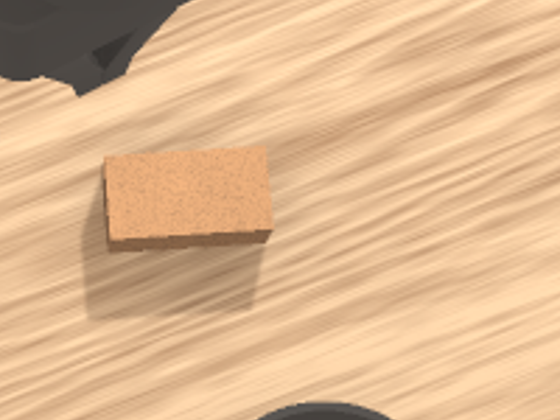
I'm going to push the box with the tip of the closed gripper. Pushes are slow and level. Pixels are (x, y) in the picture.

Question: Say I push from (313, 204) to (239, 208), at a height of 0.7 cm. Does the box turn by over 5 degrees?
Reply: No
